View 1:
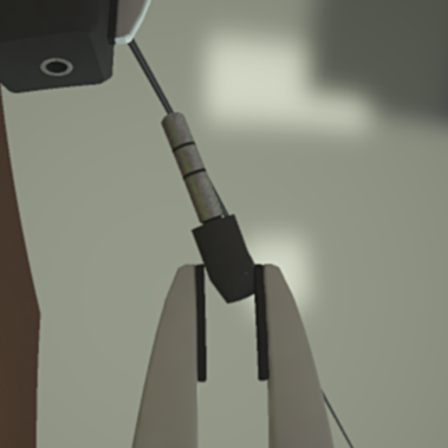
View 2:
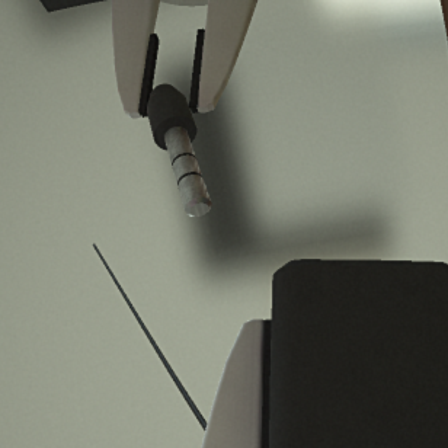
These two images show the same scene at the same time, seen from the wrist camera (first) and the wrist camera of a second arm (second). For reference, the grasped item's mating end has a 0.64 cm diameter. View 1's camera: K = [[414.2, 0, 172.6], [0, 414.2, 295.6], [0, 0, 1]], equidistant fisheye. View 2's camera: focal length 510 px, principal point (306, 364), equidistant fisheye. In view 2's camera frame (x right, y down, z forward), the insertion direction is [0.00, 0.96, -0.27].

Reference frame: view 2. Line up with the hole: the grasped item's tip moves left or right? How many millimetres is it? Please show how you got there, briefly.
Tip at (199, 209), hole at (346, 293)
Gap along the axis ≈ 20.2 mm
Pushed straight in, it lands at (191, 290)
Its miss has a component of 156.8 px left
Scale that way ≈ 4.72 px/mm
Offset = 156.8 / 4.72 = 33.2 mm
Answer: Right, 33.2 mm

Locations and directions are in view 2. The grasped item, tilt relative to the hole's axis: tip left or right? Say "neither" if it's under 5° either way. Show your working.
Tip at (199, 209)
50 mm back along its center line: (163, 95)
If it were straight, that would be at (218, 66)
The difference has a component of 56.4 px left
At about 3.43 px/mm, that's 56.4 / 3.43 = 16.4 mm
Its tail end leans asin(16.4 / 50) = 19° that way, so its tip points right
Answer: Right

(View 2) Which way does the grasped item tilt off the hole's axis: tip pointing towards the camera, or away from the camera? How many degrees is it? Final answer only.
Towards, 10°

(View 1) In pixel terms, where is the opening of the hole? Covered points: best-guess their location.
(56, 67)

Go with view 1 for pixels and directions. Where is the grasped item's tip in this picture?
(170, 116)

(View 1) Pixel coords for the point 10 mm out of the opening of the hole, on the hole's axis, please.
(53, 95)

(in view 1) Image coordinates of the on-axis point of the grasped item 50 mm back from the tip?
(239, 295)

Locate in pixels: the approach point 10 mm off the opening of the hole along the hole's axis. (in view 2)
(345, 252)

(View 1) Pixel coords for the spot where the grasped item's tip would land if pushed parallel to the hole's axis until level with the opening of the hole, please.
(170, 54)

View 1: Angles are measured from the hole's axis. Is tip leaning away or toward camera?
toward

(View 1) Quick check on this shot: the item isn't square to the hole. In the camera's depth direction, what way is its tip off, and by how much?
Toward the camera, 4°
